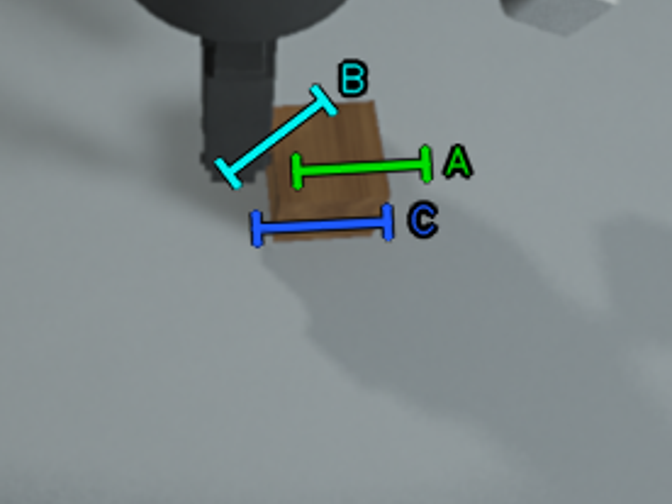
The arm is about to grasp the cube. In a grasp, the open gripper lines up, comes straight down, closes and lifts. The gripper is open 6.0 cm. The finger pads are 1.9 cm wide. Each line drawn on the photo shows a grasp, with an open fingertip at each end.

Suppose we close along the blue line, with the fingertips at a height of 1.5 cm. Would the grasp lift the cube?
Yes.
